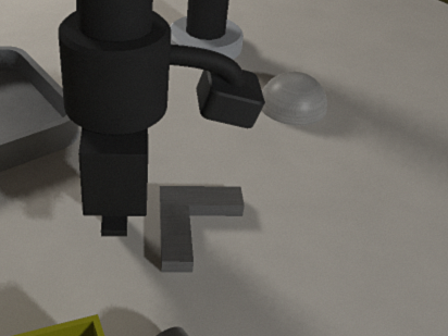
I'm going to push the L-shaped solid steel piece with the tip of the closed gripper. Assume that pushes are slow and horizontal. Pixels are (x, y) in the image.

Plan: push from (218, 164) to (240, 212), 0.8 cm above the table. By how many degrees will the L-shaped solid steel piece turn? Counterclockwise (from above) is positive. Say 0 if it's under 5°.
-34
